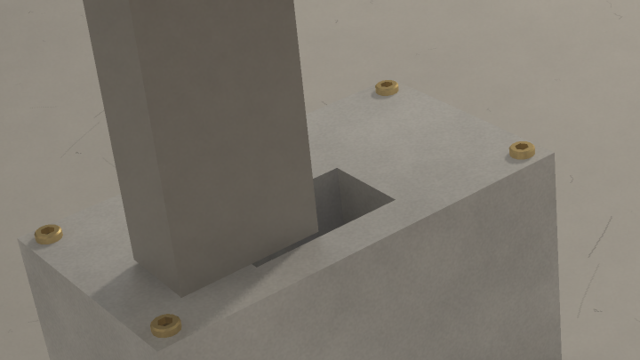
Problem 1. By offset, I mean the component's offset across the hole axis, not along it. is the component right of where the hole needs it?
no
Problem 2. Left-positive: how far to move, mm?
-17.1 mm
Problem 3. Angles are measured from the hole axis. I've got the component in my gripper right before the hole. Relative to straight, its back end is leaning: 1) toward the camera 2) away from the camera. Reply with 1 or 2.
1
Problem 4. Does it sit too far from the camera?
No.
